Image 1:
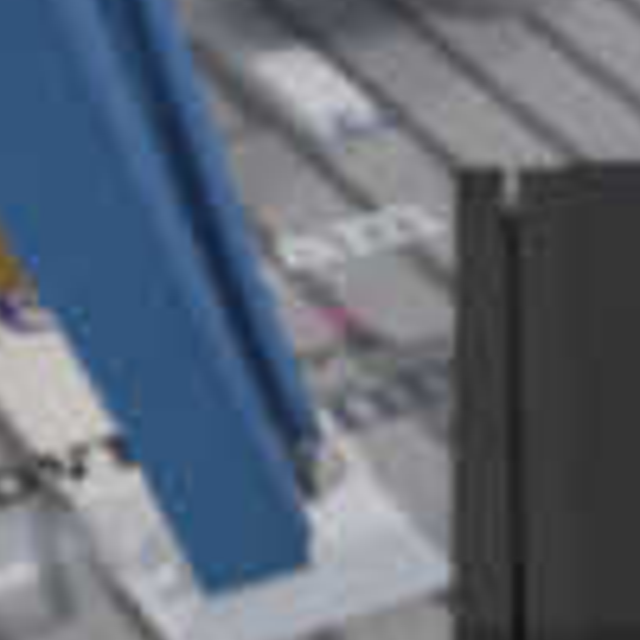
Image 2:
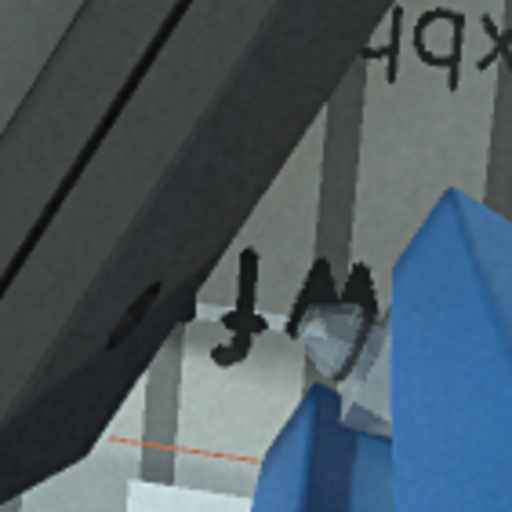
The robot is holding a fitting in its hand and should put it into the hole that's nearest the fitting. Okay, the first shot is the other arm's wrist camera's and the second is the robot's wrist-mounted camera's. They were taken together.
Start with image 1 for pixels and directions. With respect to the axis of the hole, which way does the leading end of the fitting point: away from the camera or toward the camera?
Toward
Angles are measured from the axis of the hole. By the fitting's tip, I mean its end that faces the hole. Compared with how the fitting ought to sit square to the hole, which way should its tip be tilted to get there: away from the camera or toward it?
Away from the camera
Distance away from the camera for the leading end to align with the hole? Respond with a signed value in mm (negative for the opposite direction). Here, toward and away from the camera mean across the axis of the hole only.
4
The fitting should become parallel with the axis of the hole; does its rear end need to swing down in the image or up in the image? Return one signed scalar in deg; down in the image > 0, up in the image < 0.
-19
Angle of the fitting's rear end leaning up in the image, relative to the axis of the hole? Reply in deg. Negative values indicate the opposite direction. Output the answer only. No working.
-19
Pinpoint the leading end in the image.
(345, 459)
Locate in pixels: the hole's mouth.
(453, 395)
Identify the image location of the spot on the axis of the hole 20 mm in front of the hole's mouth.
(229, 393)
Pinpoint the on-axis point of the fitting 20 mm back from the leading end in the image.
(133, 533)
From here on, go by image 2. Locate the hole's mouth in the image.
(134, 315)
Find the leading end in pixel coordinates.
(302, 322)
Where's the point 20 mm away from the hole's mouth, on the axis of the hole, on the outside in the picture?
(362, 490)
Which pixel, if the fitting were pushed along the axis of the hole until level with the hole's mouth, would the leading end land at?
(194, 239)
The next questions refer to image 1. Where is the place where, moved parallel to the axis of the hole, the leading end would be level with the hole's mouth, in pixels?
(453, 460)
